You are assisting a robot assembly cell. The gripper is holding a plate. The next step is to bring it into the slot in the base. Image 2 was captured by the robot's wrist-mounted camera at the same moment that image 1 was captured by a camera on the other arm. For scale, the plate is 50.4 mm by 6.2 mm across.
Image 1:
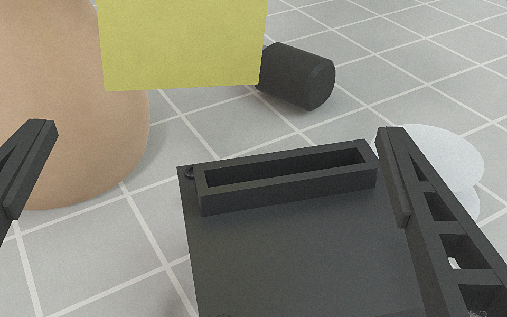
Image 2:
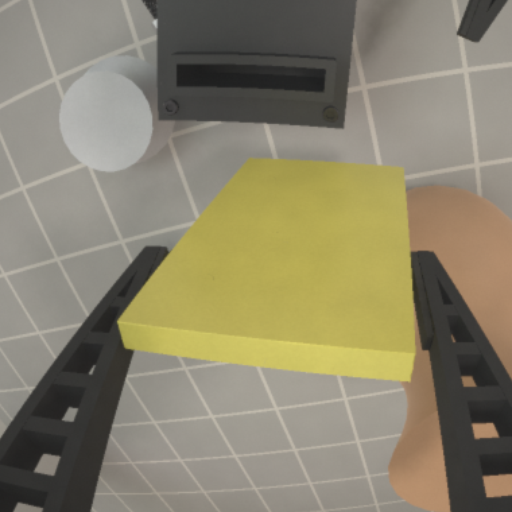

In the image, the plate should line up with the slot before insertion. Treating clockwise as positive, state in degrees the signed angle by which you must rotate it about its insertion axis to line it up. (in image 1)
+3°
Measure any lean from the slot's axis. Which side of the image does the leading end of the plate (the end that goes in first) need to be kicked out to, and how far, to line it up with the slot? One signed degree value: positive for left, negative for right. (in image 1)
-7°
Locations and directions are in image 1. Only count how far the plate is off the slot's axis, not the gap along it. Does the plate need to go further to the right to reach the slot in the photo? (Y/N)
Y
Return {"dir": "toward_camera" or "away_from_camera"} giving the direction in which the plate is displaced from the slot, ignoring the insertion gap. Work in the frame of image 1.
{"dir": "away_from_camera"}
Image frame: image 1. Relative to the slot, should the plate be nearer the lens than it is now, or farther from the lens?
Nearer
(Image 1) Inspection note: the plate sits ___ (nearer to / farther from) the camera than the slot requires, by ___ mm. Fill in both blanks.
Farther from, 21.2 mm
